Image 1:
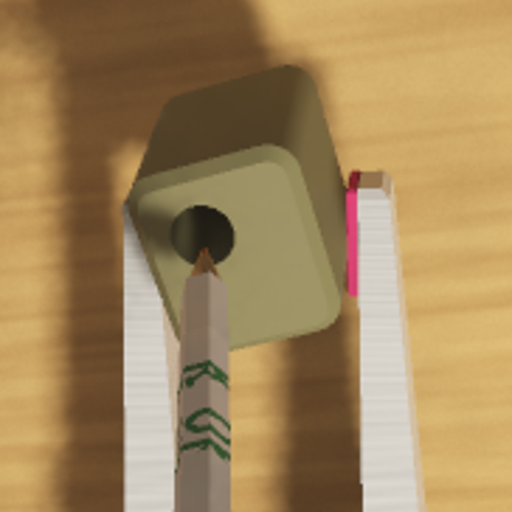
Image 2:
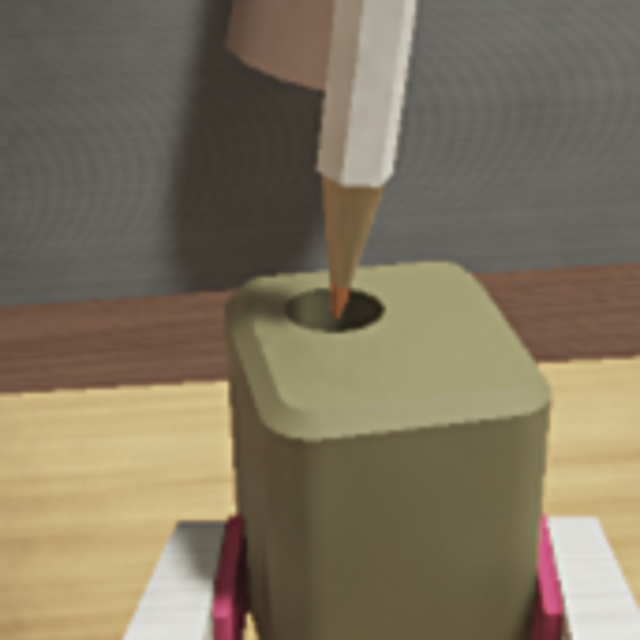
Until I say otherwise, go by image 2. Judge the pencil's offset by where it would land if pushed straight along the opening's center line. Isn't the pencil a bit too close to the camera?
Yes
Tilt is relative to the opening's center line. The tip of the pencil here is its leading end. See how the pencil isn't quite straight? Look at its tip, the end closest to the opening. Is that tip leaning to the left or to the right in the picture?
Left
